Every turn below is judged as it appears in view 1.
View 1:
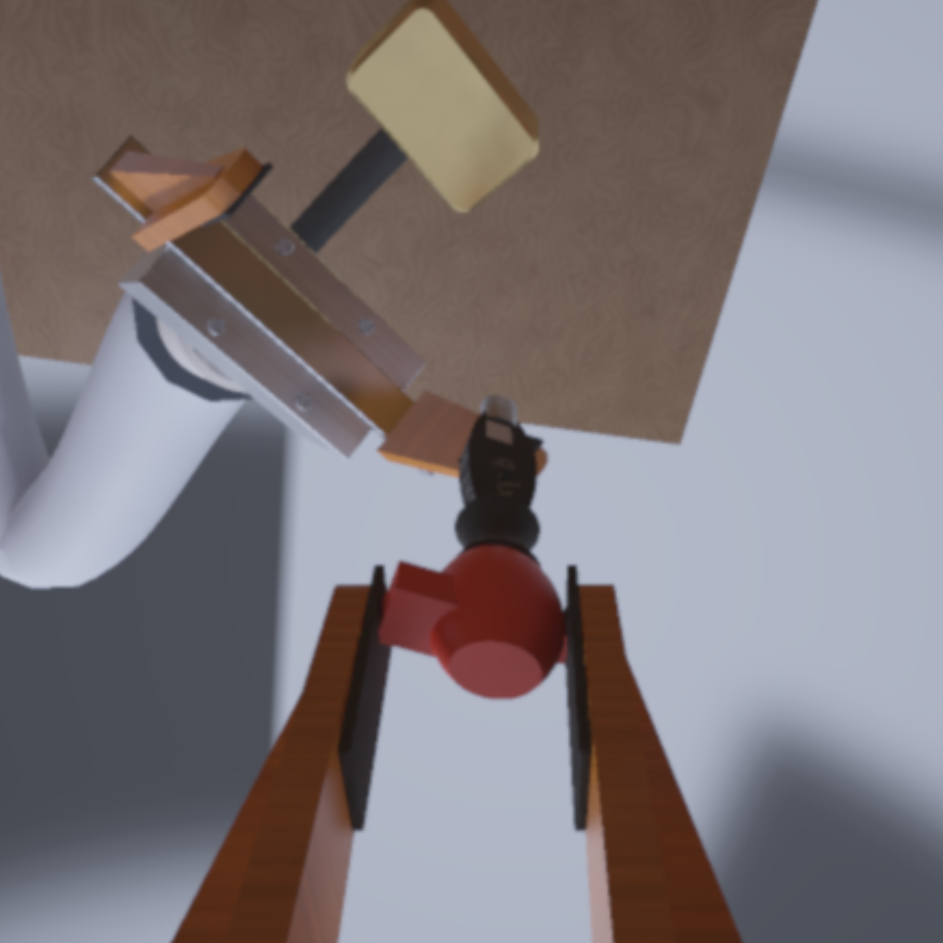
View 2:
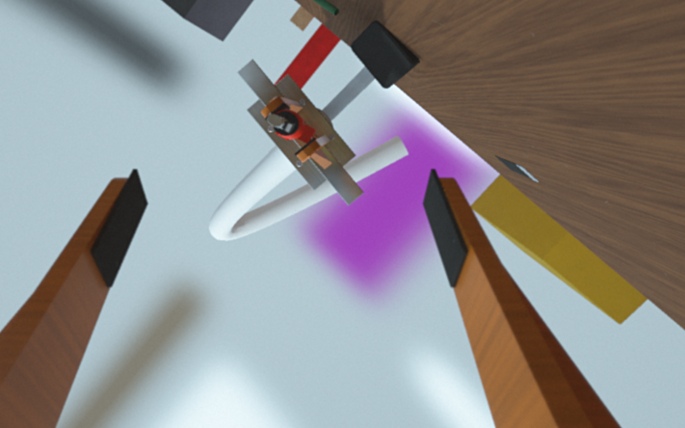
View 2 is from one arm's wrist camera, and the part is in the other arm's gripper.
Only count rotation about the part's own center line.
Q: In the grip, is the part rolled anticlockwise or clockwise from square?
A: clockwise
